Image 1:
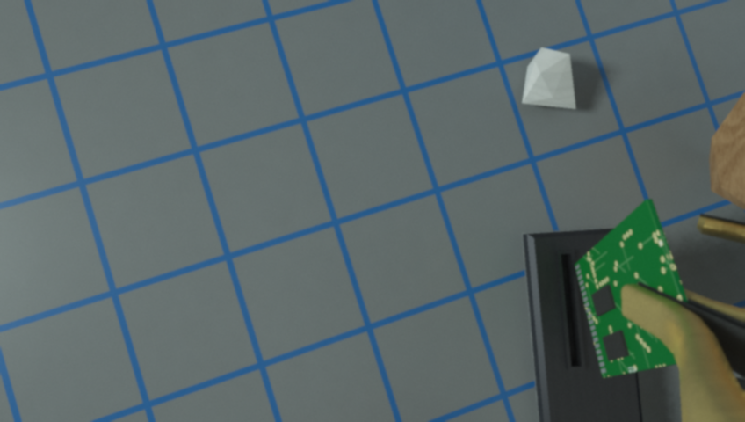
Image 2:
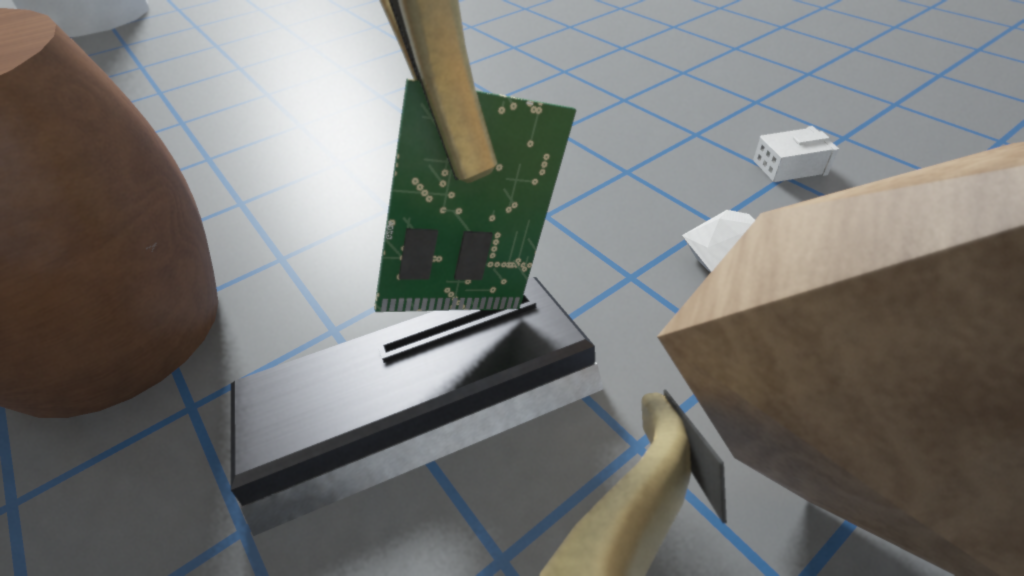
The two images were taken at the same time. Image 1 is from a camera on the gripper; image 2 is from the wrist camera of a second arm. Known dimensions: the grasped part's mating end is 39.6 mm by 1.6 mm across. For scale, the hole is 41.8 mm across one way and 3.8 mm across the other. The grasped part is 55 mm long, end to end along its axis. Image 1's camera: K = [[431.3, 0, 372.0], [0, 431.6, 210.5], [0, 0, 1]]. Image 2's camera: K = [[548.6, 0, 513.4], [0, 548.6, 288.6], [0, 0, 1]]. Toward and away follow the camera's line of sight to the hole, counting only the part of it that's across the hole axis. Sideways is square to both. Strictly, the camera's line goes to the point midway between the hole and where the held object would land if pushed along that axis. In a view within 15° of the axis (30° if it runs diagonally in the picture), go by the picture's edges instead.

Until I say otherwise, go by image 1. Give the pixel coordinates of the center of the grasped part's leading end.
x=589, y=317
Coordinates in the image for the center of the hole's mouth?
x=571, y=309
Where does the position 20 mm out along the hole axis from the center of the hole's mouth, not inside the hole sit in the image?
x=594, y=320
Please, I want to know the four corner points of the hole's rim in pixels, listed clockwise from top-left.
x=560, y=254, x=571, y=253, x=581, y=366, x=571, y=367
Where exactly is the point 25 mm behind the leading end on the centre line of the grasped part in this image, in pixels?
x=620, y=301
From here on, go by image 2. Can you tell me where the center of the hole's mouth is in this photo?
x=458, y=322
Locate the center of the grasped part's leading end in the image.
x=450, y=309
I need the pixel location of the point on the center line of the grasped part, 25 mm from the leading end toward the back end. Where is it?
x=470, y=221
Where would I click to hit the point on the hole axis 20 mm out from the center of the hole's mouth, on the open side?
x=444, y=262
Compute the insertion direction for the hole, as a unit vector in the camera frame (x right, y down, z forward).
[0.11, 0.80, 0.59]
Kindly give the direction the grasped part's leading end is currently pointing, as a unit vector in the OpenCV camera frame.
[-0.24, 0.85, 0.46]
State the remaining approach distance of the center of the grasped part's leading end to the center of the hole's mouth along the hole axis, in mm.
7.8 mm
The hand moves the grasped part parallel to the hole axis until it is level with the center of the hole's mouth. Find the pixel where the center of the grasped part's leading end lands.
x=456, y=331
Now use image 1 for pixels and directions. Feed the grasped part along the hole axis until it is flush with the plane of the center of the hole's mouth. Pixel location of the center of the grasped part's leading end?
x=581, y=313
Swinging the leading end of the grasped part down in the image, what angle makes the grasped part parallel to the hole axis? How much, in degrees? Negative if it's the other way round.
-19
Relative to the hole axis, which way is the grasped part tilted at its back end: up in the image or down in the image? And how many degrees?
19° up
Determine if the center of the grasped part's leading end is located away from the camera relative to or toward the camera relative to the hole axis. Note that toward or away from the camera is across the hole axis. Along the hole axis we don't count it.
away
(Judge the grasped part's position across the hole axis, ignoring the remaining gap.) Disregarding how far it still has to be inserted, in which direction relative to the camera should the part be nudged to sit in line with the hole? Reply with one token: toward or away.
toward
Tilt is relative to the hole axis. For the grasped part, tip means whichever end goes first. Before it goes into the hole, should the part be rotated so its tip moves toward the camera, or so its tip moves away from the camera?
It should be rotated so its tip moves toward the camera.
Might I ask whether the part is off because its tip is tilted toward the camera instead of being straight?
No
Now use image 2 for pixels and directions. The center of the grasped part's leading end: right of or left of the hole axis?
left
